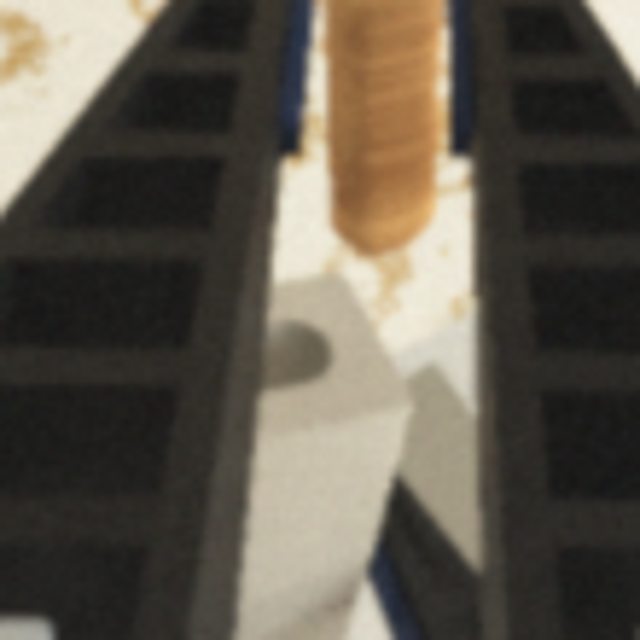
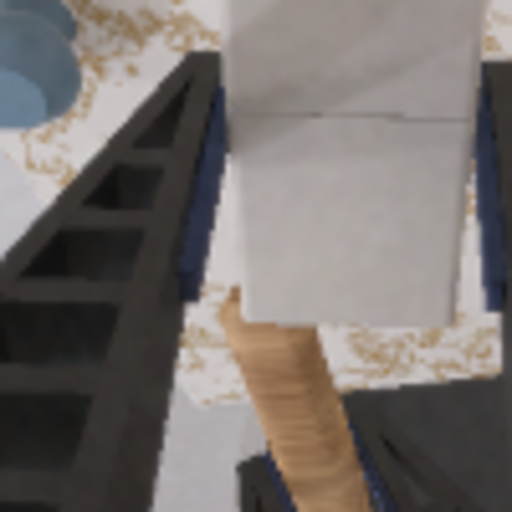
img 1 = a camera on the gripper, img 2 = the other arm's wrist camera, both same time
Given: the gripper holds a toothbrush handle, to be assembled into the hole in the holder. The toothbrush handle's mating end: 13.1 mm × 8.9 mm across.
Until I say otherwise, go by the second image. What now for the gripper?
Swing the toothbrush handle's back end 11.0° to the left, pivoting on its leading end. Move the toothbrush handle 13 mm to the right and 5 mm nearer to the camera. Then slide it straight in.

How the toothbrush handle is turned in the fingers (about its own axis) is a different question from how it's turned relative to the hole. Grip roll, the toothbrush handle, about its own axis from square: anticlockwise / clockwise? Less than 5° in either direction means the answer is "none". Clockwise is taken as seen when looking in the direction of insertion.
anticlockwise

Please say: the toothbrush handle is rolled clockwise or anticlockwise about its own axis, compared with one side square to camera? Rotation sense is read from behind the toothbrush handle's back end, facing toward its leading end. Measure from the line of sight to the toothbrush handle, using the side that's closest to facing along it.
anticlockwise
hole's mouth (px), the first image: [274, 354]
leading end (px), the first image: [382, 238]
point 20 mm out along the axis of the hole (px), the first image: [299, 228]
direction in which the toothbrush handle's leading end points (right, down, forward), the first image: [-0.03, 0.82, 0.57]
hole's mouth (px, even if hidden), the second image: [351, 256]
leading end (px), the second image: [256, 290]
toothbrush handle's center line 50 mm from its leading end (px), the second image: [325, 479]
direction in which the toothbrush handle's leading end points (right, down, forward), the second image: [-0.16, -0.72, -0.67]
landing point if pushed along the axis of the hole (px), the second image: [252, 232]
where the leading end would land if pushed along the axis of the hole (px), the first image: [364, 312]
